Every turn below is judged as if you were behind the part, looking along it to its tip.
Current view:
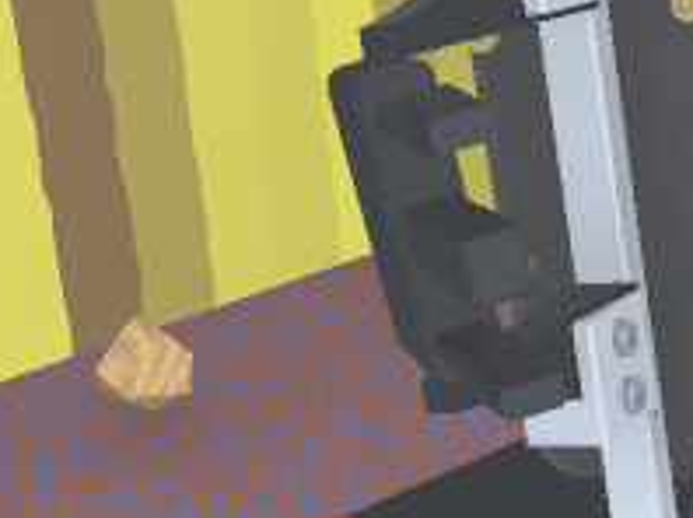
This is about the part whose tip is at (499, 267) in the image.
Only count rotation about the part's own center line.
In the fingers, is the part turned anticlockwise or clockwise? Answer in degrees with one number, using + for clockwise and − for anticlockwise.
5.3
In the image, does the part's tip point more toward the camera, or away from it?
toward
